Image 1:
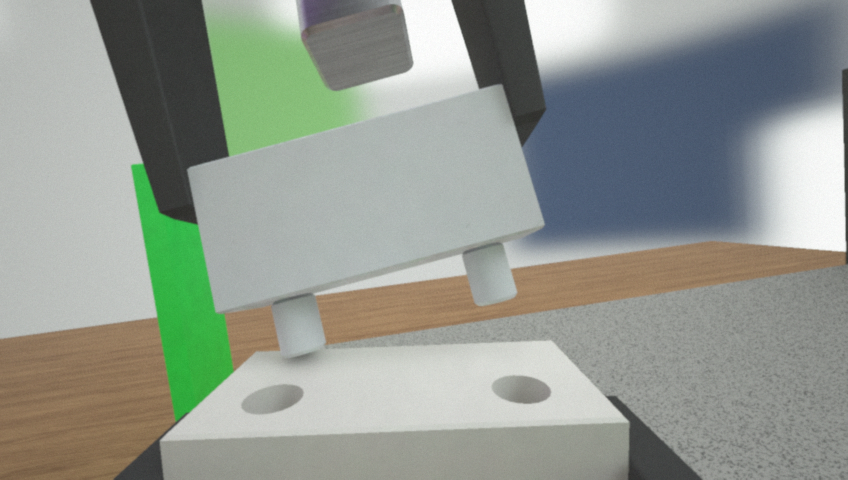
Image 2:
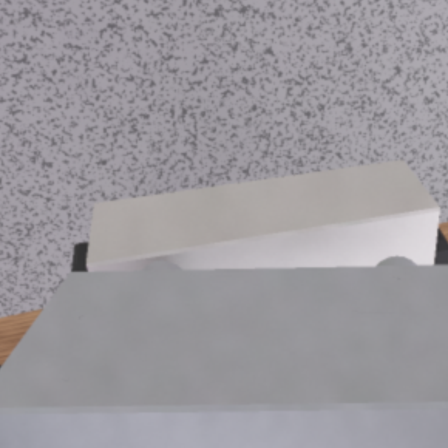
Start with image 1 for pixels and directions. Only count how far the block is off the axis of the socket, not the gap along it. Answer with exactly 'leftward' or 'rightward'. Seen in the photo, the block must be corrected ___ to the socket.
leftward

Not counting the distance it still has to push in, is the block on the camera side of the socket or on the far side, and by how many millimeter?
On the far side, 14 mm.

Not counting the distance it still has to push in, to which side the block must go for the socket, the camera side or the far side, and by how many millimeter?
To the camera side, 14 mm.

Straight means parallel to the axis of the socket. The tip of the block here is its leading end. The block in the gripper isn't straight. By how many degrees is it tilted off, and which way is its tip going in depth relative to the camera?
13°, tip toward the camera

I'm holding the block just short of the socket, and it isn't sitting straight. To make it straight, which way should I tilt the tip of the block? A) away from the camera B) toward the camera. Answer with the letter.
A

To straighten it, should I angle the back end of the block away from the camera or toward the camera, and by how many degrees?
Toward the camera, 13 degrees

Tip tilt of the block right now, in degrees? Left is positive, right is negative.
-12°
